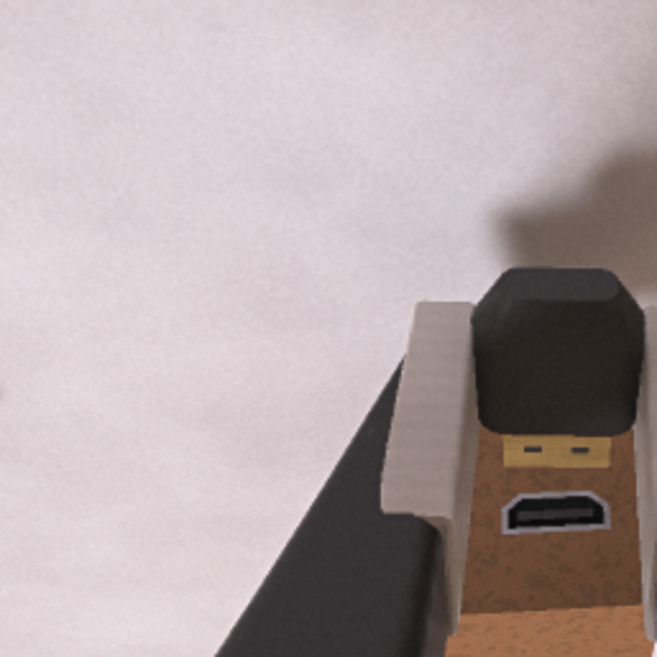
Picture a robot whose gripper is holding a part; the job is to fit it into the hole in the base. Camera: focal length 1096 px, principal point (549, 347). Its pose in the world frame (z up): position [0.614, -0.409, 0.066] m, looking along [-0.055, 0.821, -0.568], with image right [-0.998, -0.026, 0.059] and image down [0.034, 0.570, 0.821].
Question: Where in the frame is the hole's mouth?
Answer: (555, 511)

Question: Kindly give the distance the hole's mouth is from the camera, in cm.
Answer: 16.4 cm

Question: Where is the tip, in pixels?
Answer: (556, 454)

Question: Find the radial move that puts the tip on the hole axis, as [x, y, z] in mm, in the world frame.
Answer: [0.0, 0.0, 0.0]

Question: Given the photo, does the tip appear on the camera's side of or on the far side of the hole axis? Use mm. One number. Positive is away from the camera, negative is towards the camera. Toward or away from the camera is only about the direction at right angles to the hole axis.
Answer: 0.0

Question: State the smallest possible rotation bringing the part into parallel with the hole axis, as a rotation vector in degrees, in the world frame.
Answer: [-6, 0, 0]

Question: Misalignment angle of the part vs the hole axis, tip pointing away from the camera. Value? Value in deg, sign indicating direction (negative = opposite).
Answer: -6

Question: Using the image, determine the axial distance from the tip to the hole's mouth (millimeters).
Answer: 17.4 mm

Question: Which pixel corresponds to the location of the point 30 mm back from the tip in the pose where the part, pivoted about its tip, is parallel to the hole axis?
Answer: (559, 324)

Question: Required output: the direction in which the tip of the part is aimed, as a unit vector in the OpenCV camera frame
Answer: [0.00, 0.65, 0.76]

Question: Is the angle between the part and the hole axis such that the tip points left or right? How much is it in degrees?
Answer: 0°

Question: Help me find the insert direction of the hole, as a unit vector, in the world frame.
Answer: [-0.02, 1.00, 0.00]

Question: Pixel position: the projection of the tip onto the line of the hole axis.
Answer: (556, 454)

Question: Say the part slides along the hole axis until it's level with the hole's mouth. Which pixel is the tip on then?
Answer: (555, 511)
